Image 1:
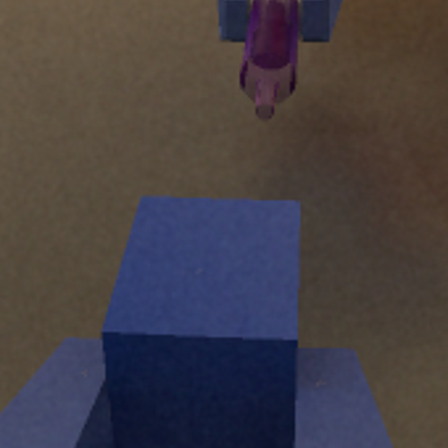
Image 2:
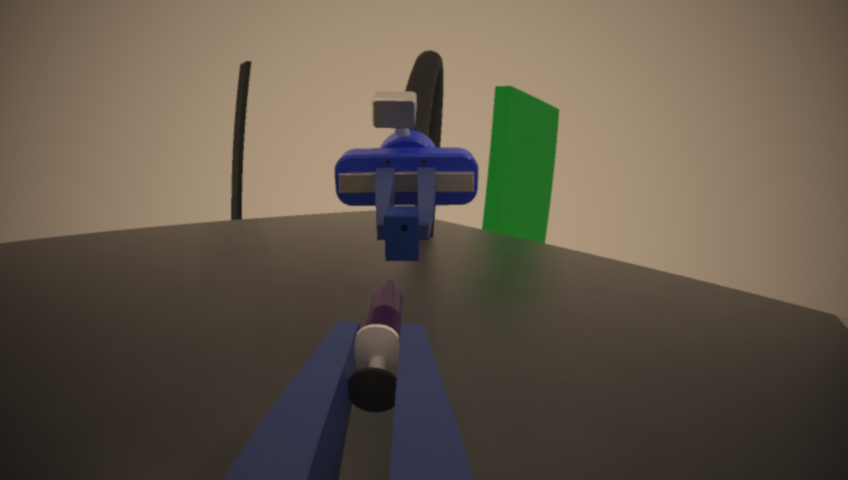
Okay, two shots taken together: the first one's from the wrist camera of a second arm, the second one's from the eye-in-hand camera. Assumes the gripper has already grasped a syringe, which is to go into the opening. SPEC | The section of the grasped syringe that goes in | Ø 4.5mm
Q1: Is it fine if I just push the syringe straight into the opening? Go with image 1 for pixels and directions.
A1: No. Shift the syringe 5.9 mm left and 9.2 mm closer to the camera. Then push it straight in.
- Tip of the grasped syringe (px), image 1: x=264, y=112
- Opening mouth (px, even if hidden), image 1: x=209, y=247
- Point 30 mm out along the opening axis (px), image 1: x=226, y=148
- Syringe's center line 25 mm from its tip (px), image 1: x=269, y=64
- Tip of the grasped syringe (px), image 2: x=390, y=283
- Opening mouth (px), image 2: x=404, y=228
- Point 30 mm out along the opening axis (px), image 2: x=402, y=241
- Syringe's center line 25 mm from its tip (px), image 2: x=386, y=307
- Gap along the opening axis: 65.7 mm
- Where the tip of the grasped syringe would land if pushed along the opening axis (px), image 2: x=396, y=243
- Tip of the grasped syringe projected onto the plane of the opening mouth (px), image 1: x=244, y=306
